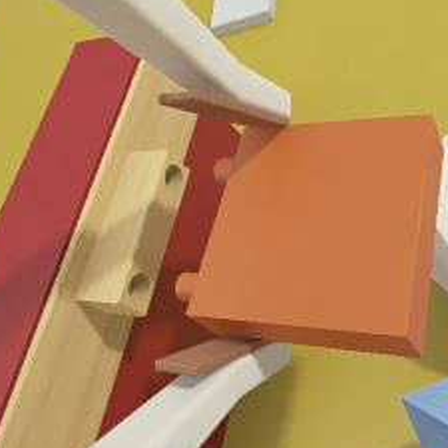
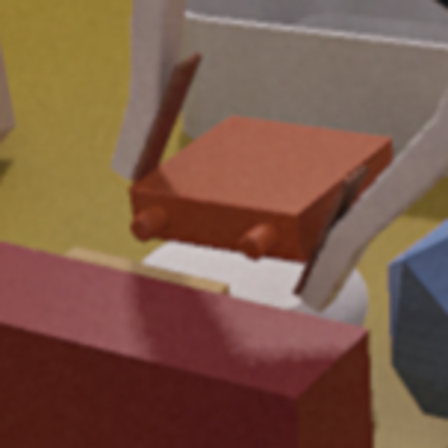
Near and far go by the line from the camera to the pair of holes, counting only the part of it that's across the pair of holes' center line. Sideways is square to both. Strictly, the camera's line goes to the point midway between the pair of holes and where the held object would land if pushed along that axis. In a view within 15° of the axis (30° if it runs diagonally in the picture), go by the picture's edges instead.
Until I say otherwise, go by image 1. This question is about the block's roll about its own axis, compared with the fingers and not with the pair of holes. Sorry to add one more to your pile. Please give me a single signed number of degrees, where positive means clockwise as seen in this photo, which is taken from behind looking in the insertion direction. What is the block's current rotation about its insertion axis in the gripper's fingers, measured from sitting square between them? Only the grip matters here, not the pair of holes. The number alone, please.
29
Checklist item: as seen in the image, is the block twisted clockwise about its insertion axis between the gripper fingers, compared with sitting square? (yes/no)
Yes
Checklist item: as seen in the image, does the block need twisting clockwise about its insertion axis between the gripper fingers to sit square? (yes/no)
No
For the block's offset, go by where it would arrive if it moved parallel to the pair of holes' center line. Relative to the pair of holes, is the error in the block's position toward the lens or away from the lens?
Toward the lens
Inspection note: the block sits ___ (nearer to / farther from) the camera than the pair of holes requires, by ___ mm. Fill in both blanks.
Nearer to, 3.6 mm
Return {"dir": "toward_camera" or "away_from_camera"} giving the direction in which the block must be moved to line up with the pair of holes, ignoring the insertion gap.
{"dir": "away_from_camera"}
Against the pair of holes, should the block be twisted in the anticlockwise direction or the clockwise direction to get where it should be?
anticlockwise
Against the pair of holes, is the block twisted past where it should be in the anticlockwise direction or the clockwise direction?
clockwise
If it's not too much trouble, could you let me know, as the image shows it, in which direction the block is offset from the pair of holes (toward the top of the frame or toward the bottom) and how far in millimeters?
Toward the top of the frame, 1.4 mm
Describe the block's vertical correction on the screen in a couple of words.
Move it down
